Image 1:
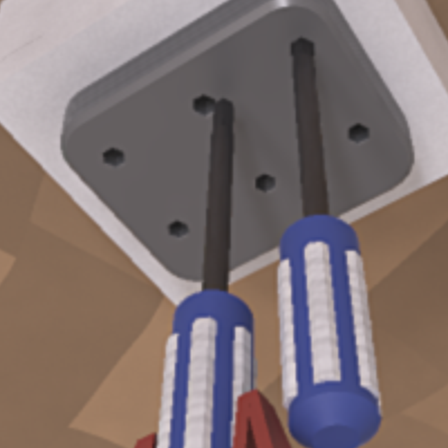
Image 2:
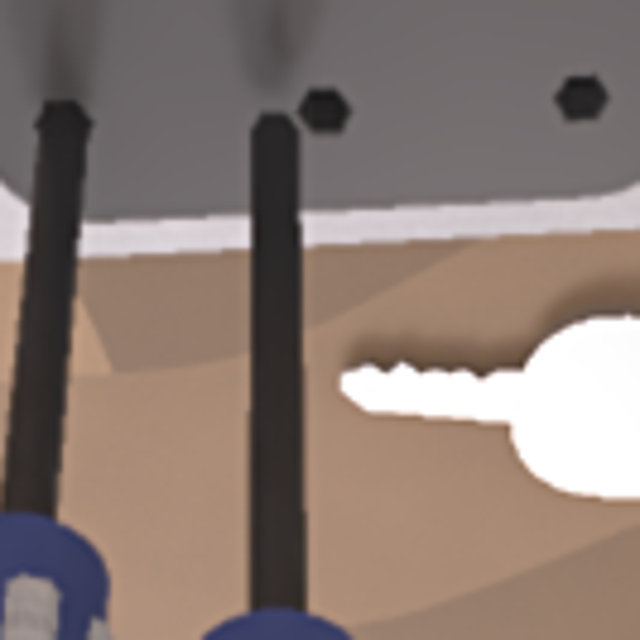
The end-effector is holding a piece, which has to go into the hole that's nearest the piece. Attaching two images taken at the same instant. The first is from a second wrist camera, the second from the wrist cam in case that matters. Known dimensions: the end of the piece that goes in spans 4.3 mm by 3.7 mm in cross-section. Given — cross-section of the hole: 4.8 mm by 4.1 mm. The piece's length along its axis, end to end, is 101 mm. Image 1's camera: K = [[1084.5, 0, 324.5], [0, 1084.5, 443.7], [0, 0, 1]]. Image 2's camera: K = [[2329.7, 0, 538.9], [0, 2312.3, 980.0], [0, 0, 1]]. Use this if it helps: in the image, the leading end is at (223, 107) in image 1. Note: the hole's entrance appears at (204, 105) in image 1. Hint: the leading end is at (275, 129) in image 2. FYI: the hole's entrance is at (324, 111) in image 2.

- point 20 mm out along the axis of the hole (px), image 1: (203, 167)
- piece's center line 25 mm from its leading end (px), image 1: (220, 181)
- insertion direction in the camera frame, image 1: [-0.06, -0.76, 0.64]
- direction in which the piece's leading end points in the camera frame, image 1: [-0.04, -0.74, 0.68]
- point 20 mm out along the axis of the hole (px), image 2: (328, 249)
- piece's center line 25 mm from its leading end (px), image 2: (276, 321)
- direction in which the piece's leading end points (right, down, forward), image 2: [-0.07, -0.82, 0.57]
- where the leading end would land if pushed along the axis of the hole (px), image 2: (275, 108)
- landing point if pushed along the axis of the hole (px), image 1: (223, 97)

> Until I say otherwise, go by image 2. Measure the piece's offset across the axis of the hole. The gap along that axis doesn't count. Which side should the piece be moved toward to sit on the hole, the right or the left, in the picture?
right

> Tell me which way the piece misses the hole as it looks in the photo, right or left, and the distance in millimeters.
Left, 4 millimeters

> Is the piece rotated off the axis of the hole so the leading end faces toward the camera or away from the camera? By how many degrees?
toward, 3°
